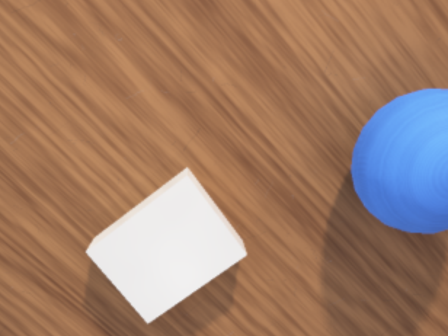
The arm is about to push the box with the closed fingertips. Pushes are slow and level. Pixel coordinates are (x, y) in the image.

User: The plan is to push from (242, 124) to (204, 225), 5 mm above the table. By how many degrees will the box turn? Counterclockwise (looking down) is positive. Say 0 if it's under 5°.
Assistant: -11

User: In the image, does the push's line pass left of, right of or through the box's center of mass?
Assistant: Right of it

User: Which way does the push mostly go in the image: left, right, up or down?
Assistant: down
